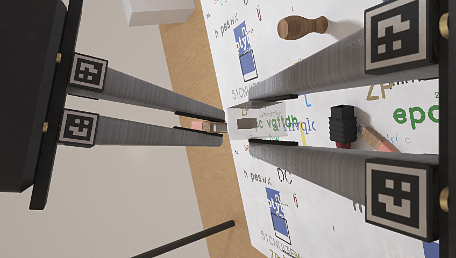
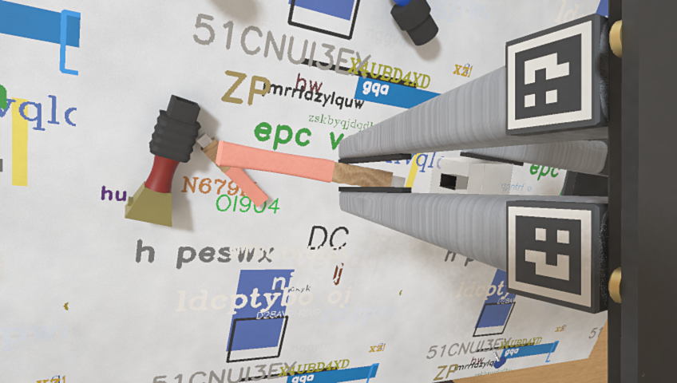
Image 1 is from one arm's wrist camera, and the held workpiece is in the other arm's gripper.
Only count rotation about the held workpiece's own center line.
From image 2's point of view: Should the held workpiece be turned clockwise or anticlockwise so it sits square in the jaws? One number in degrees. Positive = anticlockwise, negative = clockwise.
7
